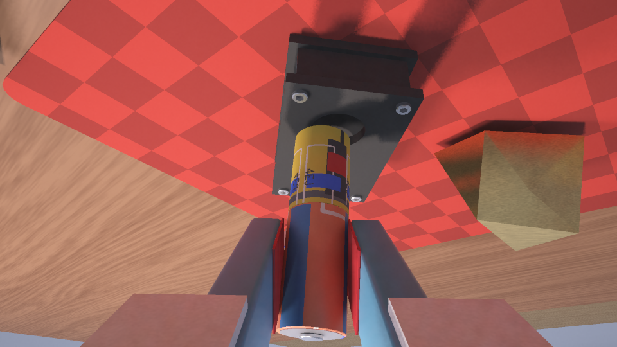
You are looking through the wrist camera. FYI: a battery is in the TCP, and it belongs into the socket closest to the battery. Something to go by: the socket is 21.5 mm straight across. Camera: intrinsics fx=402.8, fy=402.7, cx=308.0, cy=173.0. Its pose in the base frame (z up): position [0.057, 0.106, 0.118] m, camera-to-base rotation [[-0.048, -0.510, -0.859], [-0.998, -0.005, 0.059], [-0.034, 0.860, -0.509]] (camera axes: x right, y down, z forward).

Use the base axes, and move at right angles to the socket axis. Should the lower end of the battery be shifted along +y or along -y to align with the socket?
-y

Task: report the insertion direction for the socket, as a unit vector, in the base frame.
[0.00, 0.00, -1.00]

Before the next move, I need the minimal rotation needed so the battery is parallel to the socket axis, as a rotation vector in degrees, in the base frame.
[2, 0, 0]

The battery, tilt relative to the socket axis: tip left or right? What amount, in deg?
Right, 2°

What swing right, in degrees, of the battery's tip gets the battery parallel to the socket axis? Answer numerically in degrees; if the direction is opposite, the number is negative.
-2

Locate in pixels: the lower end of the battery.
[322, 141]

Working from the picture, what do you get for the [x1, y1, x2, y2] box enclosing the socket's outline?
[310, 113, 365, 146]

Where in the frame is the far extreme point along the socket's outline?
[337, 146]

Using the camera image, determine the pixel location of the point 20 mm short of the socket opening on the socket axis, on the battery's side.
[337, 175]

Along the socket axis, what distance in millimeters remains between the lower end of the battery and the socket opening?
4.8 mm

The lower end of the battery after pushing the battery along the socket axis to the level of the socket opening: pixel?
[323, 131]

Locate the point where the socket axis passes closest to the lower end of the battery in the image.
[337, 141]
